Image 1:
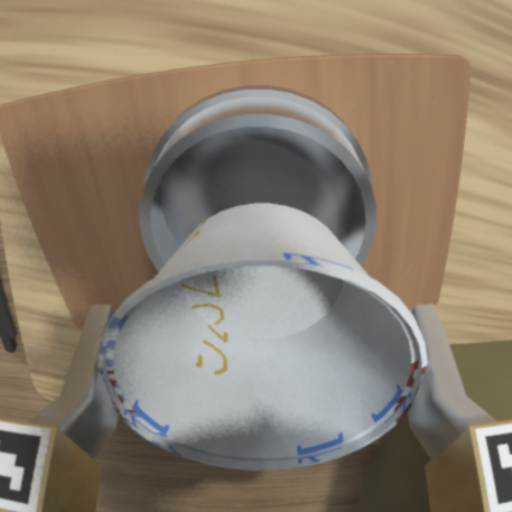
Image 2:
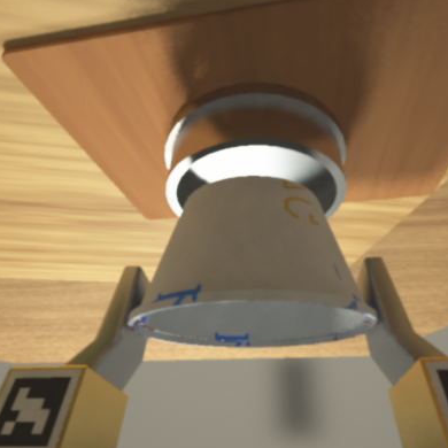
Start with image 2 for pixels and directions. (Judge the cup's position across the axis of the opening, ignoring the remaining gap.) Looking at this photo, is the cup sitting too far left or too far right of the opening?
It's sitting too far left.
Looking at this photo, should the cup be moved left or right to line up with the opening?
It should be moved right.
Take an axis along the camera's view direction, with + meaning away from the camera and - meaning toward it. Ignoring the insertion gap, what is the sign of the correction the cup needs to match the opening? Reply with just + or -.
+
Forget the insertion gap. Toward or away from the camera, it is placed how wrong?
Too much toward the camera
